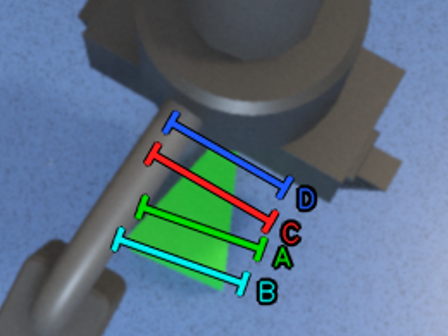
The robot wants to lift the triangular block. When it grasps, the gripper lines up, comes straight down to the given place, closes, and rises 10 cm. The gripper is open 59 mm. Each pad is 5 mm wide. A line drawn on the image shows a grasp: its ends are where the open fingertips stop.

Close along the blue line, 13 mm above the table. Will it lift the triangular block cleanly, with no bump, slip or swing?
Yes.
